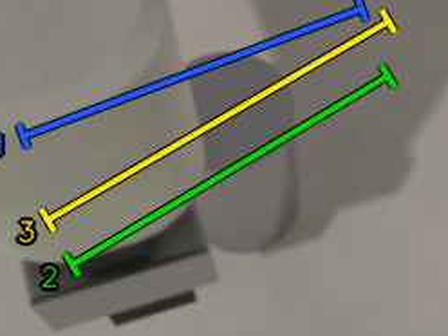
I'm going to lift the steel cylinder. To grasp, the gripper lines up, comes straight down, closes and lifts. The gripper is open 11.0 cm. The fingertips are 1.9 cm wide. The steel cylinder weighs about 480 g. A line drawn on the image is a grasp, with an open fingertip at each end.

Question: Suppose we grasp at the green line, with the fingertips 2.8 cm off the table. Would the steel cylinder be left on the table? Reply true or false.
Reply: false
